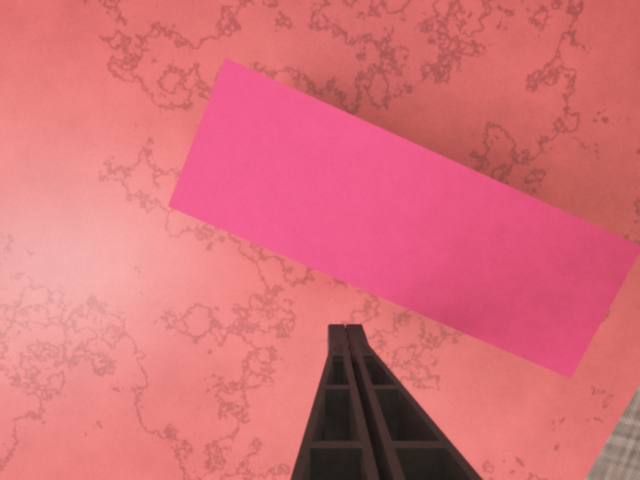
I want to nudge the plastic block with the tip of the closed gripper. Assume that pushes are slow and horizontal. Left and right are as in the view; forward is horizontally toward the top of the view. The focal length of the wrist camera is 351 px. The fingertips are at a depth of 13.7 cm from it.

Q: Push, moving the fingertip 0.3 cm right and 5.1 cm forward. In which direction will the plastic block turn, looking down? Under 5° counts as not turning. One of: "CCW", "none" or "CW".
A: CW
